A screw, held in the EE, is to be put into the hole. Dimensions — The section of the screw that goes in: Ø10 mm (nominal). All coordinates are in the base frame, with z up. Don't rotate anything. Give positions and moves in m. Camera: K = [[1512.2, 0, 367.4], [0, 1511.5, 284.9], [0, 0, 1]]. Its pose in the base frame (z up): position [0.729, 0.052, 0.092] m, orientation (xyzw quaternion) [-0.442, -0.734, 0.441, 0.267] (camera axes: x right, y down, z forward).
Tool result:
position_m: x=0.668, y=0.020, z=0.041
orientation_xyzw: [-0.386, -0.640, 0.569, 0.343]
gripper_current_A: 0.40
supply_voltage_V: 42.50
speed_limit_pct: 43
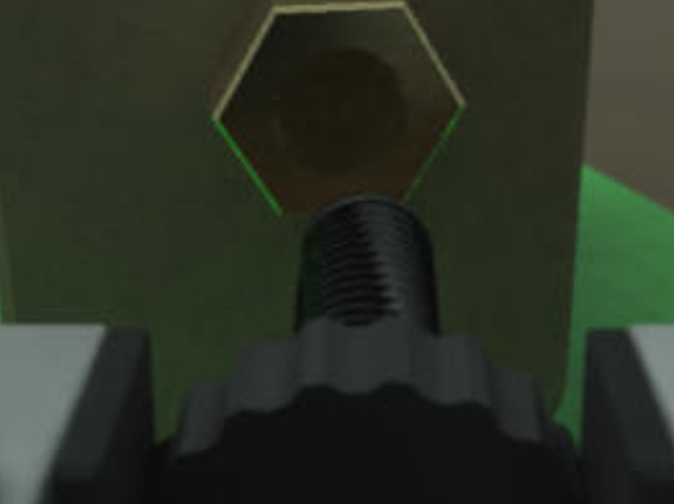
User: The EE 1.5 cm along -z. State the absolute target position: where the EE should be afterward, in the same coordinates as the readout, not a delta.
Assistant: x=0.668, y=0.020, z=0.026

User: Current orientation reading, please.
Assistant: [-0.386, -0.640, 0.569, 0.343]

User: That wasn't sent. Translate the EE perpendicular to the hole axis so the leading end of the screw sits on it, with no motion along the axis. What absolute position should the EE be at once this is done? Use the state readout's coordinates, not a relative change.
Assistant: x=0.668, y=0.020, z=0.046
